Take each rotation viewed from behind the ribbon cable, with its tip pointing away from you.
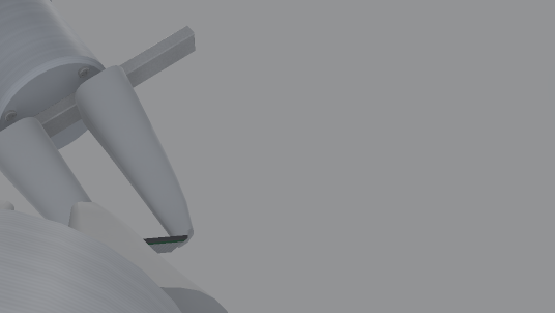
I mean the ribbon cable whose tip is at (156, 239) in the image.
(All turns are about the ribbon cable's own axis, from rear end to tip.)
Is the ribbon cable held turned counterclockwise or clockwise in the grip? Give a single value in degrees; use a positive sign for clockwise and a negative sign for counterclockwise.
-27
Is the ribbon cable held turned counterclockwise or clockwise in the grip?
Counterclockwise
